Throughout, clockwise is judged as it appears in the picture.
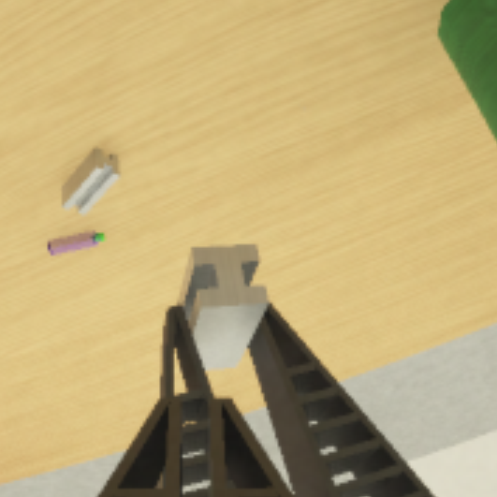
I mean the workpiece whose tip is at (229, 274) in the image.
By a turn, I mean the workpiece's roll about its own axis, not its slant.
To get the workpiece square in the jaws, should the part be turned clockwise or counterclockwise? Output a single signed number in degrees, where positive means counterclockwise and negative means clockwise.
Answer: 8
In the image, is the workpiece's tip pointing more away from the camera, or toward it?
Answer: toward
